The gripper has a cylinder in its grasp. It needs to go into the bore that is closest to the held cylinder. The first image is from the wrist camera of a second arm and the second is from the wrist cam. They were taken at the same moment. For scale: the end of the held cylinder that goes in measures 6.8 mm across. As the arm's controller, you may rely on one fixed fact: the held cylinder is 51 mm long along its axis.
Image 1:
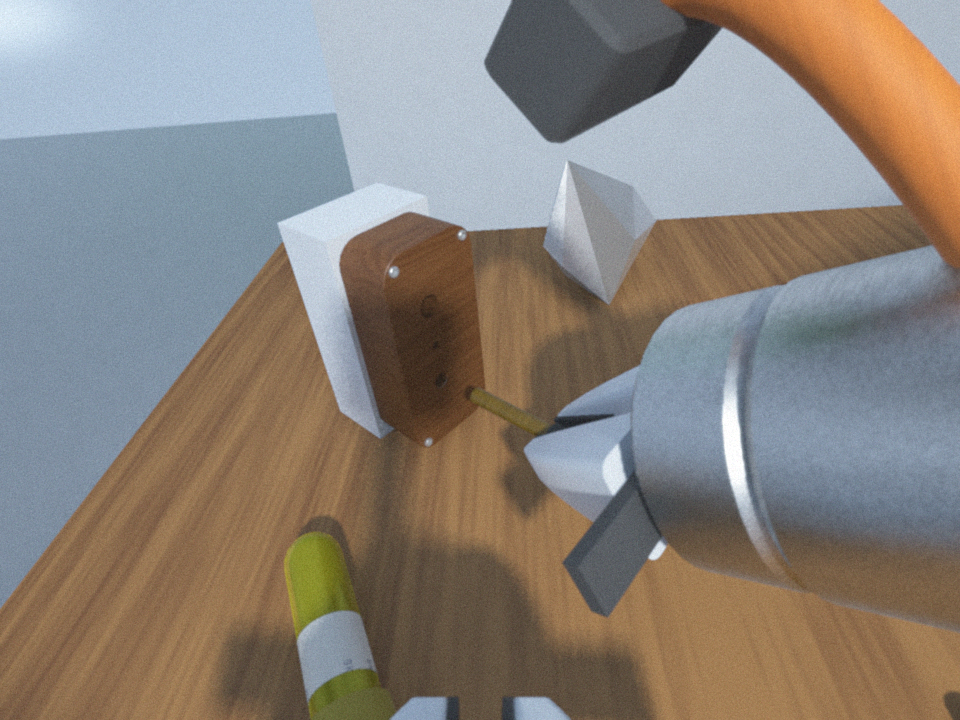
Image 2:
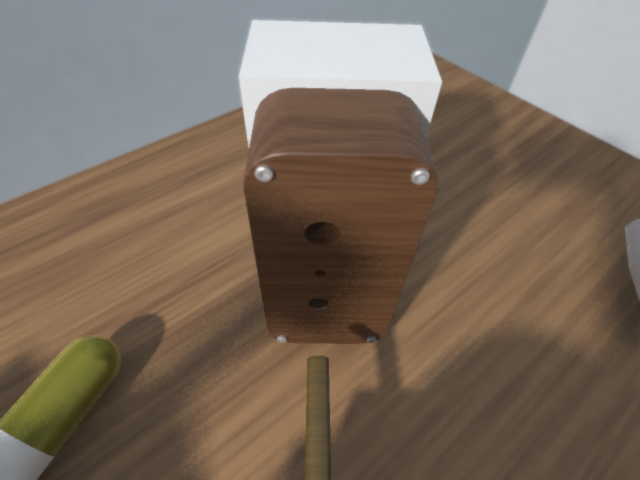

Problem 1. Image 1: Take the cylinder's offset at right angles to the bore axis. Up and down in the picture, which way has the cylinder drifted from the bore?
Up
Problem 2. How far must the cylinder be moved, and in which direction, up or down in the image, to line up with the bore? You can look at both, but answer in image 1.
1.3 mm down
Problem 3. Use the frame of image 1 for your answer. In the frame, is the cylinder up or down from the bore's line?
It's up from the line in the frame.
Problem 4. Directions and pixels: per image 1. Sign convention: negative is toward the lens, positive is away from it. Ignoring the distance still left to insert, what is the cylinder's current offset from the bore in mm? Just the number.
-2.1
